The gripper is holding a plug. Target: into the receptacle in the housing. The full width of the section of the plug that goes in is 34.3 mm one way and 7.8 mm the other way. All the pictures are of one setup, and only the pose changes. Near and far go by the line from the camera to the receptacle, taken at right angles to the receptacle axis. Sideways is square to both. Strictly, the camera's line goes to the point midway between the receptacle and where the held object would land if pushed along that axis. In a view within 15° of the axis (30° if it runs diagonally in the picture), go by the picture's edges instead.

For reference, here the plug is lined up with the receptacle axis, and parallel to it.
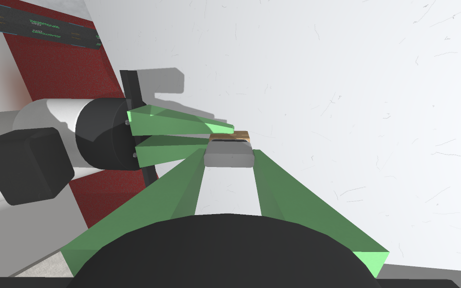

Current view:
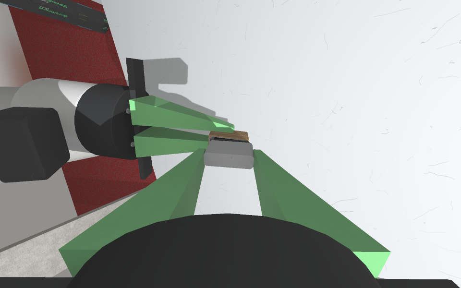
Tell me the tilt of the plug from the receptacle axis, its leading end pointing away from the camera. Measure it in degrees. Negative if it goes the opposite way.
-1

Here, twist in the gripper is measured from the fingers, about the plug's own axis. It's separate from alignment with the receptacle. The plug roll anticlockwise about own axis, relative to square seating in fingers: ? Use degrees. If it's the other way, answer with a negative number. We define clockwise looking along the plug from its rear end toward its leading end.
-2

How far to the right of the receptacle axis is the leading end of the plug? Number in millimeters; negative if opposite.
3.0

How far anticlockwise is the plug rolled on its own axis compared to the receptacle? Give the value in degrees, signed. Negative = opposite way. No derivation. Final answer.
4

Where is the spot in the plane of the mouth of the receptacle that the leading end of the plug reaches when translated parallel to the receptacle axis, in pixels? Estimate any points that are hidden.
(231, 143)

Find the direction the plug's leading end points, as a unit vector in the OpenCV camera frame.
[0.07, -0.39, 0.92]

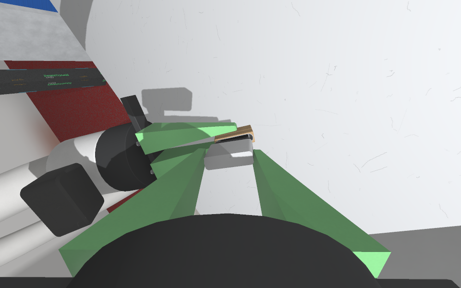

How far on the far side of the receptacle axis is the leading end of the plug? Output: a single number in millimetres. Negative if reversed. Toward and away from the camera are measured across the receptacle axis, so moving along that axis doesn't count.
0.6

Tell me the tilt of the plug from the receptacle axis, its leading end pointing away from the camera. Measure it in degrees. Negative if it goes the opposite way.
-1

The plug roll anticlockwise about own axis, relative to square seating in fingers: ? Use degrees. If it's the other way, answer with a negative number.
13

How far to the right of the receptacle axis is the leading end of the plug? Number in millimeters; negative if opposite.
-2.2

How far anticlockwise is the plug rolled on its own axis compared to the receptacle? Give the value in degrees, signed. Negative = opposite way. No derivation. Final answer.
-2

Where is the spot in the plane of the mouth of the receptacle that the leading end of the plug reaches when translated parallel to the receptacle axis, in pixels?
(232, 141)

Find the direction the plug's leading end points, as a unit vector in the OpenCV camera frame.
[0.09, -0.39, 0.92]

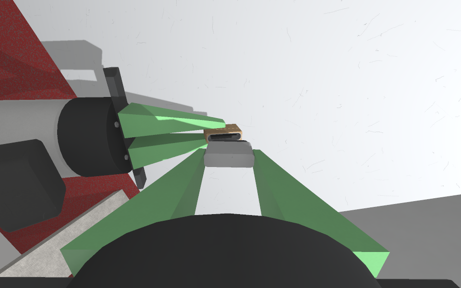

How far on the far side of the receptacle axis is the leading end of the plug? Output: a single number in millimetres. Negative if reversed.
-2.0

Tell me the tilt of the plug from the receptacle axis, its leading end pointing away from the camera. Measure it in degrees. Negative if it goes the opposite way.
12

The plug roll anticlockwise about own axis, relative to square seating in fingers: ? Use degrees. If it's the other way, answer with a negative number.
0

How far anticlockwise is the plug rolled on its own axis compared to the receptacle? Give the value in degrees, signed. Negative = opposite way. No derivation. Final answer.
1

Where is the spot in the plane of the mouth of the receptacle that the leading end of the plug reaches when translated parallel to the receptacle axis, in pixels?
(224, 135)

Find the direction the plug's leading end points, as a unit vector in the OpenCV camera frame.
[-0.01, -0.37, 0.93]

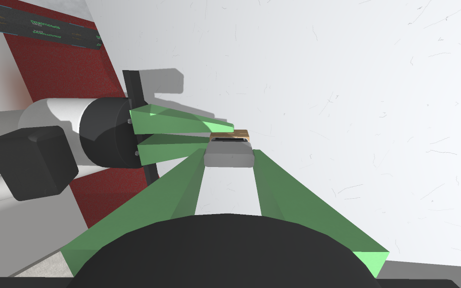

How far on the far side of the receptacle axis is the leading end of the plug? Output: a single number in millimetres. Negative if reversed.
0.1

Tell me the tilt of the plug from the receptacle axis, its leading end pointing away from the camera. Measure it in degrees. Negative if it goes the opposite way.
0

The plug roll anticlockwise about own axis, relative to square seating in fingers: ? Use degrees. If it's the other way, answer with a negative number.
0

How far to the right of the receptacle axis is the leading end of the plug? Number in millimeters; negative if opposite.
0.0

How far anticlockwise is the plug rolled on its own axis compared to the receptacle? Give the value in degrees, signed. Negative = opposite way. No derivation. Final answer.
0

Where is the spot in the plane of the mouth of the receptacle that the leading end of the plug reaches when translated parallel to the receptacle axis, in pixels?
(229, 142)

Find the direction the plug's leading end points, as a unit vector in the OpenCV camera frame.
[-0.01, -0.37, 0.93]

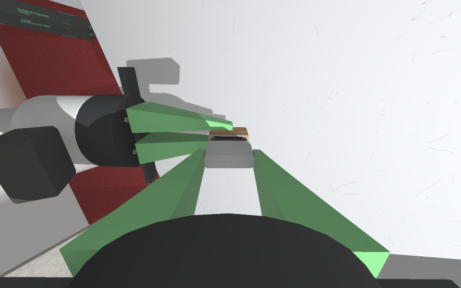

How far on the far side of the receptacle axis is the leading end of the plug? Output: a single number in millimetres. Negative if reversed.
-0.1

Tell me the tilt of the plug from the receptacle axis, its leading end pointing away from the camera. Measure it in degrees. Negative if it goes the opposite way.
-3

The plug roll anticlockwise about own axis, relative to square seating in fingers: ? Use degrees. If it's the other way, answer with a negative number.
0

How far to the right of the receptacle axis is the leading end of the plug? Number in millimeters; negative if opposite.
0.0

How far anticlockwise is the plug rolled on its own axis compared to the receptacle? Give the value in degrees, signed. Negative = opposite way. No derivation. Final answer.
0

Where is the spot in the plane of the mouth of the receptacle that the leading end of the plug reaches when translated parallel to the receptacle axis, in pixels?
(228, 140)

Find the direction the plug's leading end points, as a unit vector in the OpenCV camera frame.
[-0.04, -0.45, 0.89]

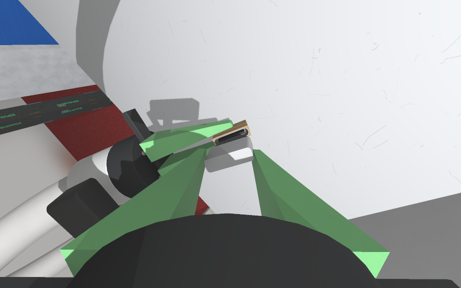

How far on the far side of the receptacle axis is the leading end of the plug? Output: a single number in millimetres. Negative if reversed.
2.6

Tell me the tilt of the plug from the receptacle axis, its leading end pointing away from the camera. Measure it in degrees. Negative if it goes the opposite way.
1

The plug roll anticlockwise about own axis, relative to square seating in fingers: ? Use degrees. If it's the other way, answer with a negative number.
21

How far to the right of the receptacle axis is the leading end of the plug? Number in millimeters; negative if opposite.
0.4

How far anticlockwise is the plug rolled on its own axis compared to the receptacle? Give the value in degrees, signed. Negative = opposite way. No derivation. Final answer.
-2

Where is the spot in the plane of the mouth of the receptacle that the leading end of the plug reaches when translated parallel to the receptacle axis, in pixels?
(231, 139)

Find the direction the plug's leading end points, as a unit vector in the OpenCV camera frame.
[0.08, -0.36, 0.93]

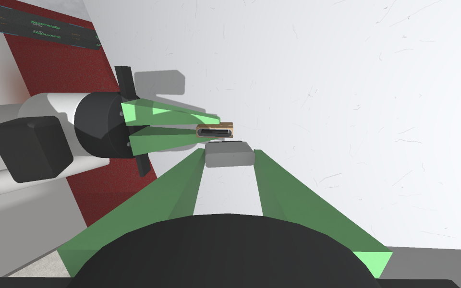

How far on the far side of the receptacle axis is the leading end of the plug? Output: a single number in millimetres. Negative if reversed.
3.4

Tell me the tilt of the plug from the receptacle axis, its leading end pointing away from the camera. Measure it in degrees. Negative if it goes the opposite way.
4

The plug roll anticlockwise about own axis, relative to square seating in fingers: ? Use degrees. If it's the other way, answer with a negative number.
0

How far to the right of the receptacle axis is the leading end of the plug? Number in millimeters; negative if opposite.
12.4

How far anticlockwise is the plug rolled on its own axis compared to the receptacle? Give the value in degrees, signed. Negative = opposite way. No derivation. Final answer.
0

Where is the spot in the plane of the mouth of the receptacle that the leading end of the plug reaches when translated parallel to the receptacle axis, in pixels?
(226, 138)

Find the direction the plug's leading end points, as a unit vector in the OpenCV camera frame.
[-0.15, -0.32, 0.94]
